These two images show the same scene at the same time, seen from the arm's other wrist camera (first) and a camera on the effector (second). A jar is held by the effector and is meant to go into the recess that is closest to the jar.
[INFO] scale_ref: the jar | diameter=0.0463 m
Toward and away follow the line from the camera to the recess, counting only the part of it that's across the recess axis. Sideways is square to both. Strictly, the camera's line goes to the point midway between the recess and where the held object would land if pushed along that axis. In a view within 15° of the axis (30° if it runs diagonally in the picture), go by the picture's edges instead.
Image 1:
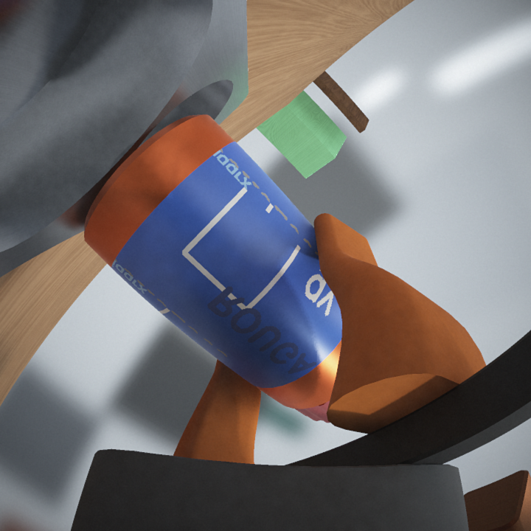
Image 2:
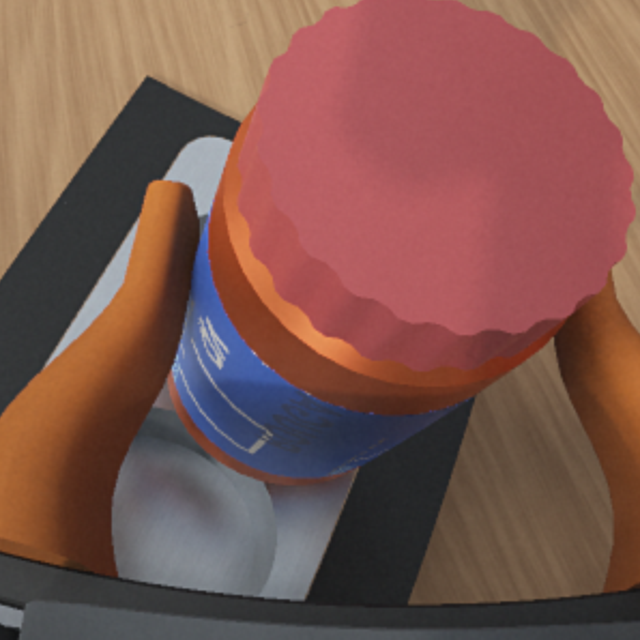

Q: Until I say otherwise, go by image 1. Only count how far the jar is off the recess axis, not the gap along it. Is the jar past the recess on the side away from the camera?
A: No
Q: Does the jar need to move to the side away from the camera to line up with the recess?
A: Yes
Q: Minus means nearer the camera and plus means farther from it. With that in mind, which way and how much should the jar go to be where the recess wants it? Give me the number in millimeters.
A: +8.5 mm
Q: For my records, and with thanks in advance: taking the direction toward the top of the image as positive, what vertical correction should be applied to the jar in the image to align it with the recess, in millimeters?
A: +13.1 mm
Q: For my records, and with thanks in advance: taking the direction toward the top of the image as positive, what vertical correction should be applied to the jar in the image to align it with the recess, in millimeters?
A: +13.1 mm
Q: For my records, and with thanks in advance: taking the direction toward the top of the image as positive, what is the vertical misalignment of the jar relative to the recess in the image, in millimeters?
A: -13.1 mm
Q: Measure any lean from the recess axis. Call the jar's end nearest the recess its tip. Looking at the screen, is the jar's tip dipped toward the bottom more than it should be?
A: No
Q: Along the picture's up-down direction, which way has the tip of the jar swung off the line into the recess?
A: Upward
